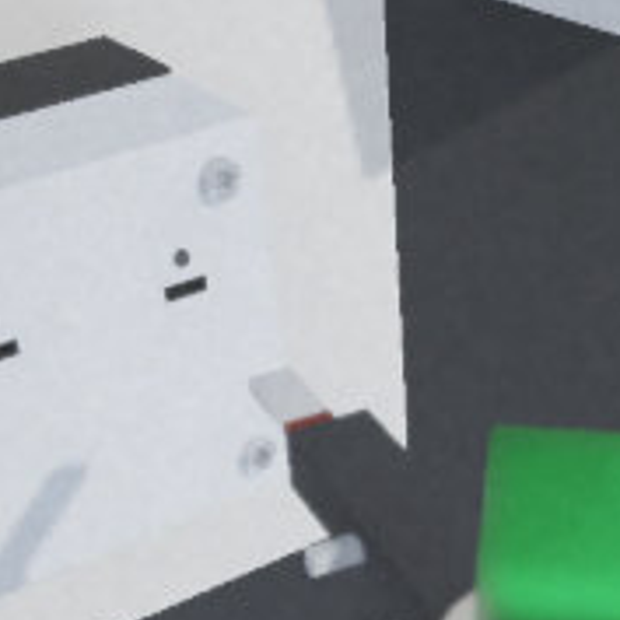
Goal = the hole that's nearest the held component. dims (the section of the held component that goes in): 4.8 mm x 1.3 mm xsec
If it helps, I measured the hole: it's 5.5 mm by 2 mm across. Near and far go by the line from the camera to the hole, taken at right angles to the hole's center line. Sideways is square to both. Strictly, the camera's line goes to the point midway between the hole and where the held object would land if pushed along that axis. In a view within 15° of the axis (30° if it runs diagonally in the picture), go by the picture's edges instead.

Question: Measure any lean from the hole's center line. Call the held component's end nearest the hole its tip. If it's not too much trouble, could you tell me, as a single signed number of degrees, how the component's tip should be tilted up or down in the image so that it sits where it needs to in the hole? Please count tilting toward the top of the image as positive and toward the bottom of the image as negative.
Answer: -7.2°
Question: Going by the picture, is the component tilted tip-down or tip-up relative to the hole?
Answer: tip-up
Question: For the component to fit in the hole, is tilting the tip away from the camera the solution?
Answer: No
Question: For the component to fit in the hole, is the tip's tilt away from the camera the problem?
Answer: Yes
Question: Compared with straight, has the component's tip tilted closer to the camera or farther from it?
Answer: Farther from the camera.
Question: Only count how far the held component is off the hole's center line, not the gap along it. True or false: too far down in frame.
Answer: True
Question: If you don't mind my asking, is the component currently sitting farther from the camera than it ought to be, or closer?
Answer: closer
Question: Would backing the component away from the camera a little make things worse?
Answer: No
